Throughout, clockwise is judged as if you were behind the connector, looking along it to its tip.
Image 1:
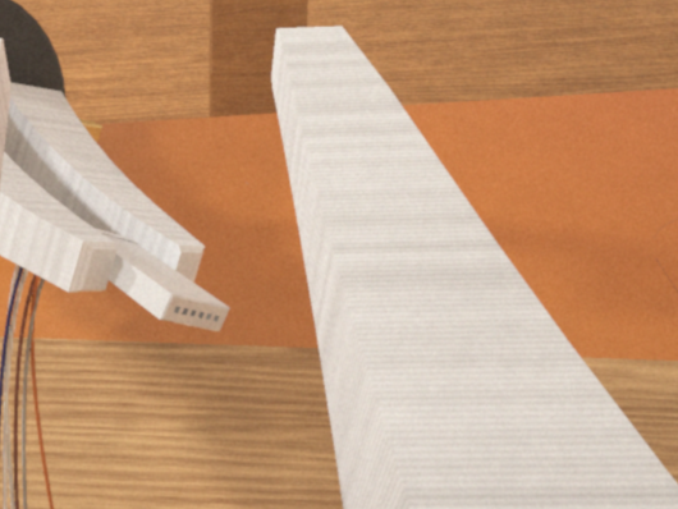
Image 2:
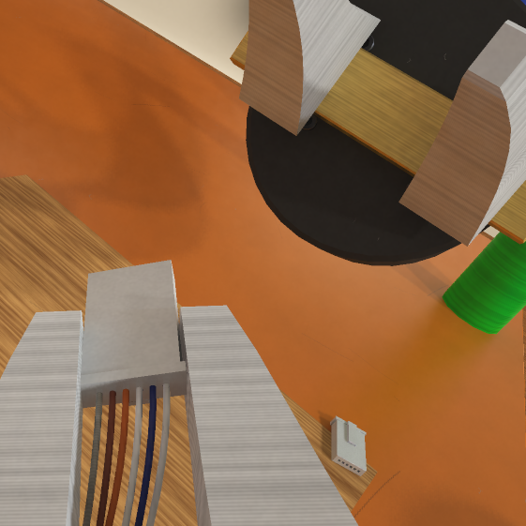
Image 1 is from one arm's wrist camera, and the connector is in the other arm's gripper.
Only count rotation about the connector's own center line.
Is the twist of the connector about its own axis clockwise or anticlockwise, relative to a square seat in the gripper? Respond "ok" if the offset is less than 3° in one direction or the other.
Anticlockwise
